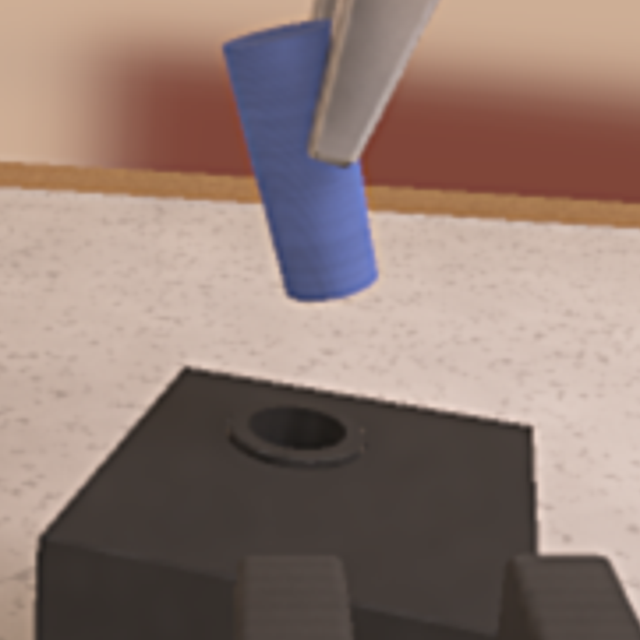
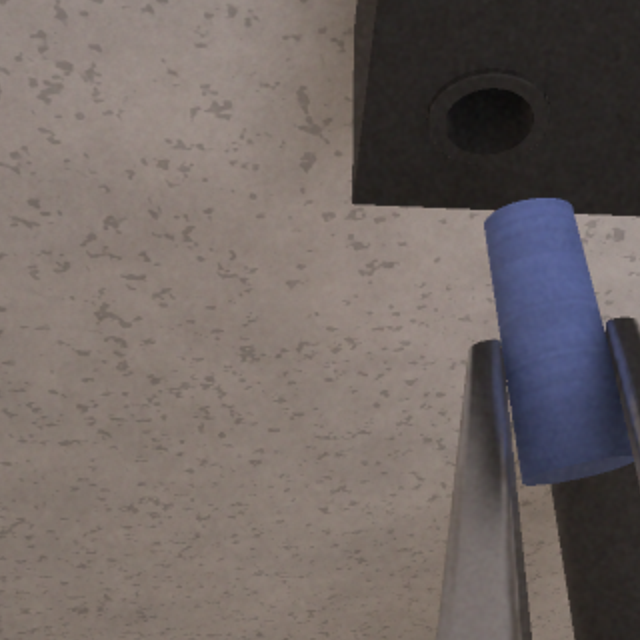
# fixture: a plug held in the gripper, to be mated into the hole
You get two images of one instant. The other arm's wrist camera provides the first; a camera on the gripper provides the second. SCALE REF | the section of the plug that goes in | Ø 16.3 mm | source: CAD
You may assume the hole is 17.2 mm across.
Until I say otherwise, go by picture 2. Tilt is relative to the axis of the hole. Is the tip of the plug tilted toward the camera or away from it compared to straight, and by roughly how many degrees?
Toward the camera, 18°
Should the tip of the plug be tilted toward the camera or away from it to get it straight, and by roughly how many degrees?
Away from the camera, 18°
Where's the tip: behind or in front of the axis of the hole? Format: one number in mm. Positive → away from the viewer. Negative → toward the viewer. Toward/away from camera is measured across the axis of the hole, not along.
-2
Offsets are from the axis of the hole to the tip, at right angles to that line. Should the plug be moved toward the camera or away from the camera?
away from the camera
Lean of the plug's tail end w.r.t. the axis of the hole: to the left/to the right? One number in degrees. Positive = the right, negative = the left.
1
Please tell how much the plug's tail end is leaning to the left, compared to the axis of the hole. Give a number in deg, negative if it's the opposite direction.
-1
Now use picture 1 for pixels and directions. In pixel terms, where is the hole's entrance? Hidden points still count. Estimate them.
[296, 427]
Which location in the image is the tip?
[331, 283]
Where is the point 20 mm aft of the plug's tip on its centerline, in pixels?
[306, 165]
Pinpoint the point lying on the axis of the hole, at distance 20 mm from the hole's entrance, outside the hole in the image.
[308, 317]
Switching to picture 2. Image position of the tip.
[528, 218]
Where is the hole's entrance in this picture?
[489, 122]
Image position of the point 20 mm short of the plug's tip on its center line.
[552, 333]
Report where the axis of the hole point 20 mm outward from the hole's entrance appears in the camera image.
[501, 199]
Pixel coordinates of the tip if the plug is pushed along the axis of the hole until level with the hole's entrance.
[509, 109]
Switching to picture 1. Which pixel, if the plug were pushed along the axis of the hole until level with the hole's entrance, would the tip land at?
[314, 438]
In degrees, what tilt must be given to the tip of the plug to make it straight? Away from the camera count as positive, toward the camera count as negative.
-5°
